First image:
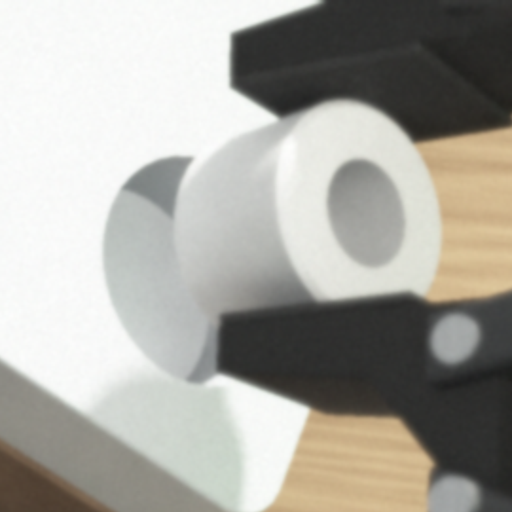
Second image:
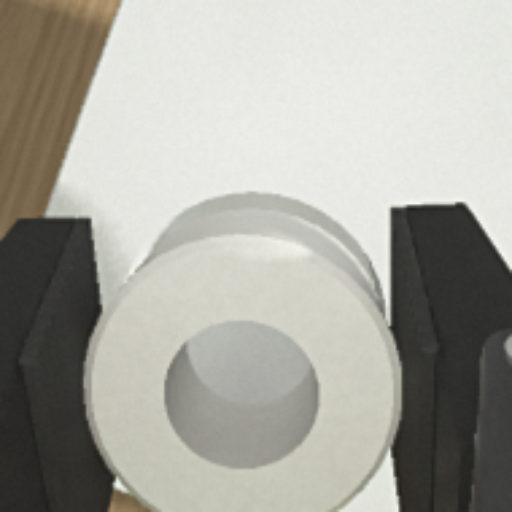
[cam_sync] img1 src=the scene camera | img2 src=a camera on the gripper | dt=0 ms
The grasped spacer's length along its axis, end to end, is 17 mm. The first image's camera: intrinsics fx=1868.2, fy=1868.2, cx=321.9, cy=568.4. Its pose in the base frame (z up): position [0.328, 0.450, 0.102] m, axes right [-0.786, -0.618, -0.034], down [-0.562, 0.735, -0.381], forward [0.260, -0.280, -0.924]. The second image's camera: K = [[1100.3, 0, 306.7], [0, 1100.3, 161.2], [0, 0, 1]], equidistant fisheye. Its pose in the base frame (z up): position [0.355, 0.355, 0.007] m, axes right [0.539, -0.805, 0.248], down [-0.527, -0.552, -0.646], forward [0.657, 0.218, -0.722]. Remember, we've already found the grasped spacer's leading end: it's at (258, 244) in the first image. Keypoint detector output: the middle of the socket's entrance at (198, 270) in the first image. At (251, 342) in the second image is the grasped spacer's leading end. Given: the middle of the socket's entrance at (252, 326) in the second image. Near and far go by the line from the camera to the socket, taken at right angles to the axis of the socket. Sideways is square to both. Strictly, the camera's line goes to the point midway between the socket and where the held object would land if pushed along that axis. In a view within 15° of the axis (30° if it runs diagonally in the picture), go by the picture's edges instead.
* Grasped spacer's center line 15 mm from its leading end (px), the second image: (242, 388)
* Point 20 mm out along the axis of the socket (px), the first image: (310, 233)
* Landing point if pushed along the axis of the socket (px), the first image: (194, 266)
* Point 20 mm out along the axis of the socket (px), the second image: (243, 368)
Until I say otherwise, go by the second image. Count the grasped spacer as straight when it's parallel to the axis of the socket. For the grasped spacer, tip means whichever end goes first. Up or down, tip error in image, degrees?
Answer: Up 3°
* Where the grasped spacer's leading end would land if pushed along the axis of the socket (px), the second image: (255, 319)
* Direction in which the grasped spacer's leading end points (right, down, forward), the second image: [-0.01, -0.07, 1.00]
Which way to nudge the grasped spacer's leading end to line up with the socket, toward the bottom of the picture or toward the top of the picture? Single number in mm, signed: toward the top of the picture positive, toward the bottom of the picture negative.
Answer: -0.7
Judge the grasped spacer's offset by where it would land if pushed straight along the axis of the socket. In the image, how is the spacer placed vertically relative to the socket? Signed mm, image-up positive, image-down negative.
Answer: +0.7 mm
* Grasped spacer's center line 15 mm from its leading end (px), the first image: (353, 217)
